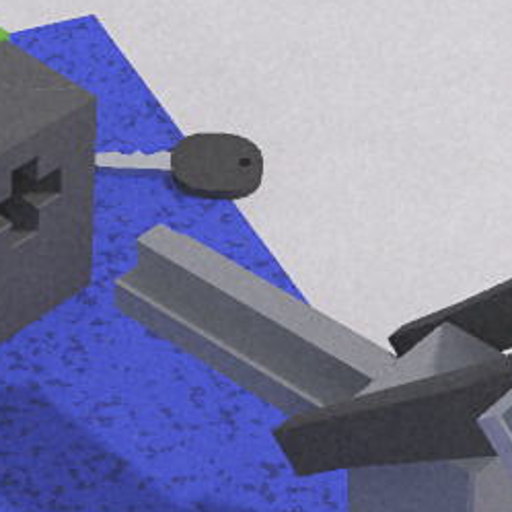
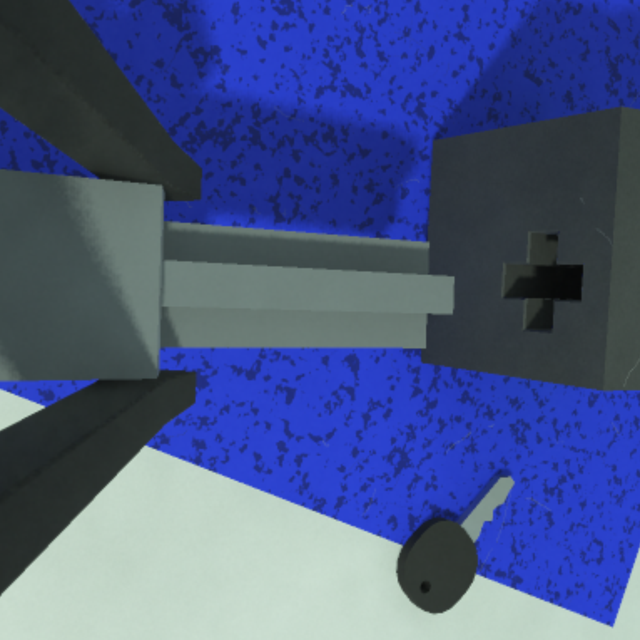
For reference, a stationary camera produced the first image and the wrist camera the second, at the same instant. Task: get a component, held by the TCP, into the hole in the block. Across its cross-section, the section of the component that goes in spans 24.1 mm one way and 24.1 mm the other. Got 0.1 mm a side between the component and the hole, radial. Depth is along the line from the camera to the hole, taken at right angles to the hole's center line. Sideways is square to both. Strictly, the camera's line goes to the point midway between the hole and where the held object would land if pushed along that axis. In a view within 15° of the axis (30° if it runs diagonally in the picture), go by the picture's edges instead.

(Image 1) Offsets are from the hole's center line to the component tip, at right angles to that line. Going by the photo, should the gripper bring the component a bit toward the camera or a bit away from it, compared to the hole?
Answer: A bit toward the camera, 3 mm.
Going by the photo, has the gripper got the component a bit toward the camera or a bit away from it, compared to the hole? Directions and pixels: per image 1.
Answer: A bit away from the camera, 3 mm.
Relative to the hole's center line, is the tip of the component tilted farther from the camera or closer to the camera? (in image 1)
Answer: Farther
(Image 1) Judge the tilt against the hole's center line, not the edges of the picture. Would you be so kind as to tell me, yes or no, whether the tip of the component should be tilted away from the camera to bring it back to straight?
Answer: No
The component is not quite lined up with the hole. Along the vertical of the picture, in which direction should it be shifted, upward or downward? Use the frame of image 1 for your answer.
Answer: Downward
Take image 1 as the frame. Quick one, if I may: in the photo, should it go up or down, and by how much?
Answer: Down, 3 mm
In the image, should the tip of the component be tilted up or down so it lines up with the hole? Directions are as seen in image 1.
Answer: up
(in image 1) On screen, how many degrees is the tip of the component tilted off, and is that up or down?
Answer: 3°, down
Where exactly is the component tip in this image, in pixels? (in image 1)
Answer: (148, 269)
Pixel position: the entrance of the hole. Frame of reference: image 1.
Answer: (25, 202)
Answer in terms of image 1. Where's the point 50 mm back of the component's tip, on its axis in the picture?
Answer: (305, 363)
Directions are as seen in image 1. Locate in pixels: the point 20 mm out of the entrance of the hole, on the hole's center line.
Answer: (81, 240)
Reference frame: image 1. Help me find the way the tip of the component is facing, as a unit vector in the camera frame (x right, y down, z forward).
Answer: [-0.73, -0.34, 0.59]
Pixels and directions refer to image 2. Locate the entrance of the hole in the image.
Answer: (540, 281)
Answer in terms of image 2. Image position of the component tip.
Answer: (415, 295)
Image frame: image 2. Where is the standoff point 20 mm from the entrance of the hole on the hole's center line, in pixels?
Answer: (478, 278)
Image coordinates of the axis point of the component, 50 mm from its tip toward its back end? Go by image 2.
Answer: (235, 287)
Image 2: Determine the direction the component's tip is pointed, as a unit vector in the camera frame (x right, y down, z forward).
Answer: [0.88, 0.02, 0.48]
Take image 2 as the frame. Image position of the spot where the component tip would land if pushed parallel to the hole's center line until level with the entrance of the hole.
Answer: (537, 299)
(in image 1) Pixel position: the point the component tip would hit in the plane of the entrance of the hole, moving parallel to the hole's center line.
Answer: (38, 195)
